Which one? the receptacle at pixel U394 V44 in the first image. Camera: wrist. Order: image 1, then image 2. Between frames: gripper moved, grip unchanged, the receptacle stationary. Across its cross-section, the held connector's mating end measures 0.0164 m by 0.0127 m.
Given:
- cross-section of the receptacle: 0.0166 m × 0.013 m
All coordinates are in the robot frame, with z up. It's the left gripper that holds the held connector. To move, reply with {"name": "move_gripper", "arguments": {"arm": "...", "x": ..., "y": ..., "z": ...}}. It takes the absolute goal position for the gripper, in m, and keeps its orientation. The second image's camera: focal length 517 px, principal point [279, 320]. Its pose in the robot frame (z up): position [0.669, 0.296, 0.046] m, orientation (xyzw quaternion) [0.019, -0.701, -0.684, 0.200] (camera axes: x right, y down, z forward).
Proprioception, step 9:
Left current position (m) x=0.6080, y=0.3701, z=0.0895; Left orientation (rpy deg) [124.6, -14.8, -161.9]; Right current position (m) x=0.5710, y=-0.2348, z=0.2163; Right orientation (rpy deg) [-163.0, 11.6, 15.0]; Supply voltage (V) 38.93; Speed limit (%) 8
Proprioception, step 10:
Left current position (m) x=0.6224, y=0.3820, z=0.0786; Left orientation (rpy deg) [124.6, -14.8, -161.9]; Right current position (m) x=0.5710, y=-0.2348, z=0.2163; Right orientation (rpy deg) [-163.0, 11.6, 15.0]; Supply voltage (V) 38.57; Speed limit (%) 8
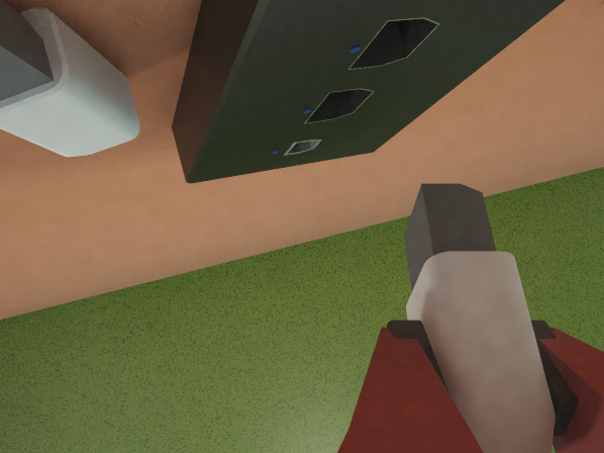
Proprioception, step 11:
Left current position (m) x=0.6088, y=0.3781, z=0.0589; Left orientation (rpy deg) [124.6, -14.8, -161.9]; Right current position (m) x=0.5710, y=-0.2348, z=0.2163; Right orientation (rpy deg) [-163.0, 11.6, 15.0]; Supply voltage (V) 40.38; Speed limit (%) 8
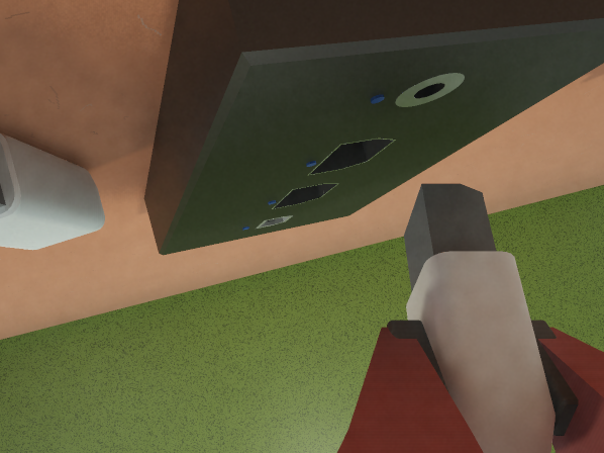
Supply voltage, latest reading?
40.38 V
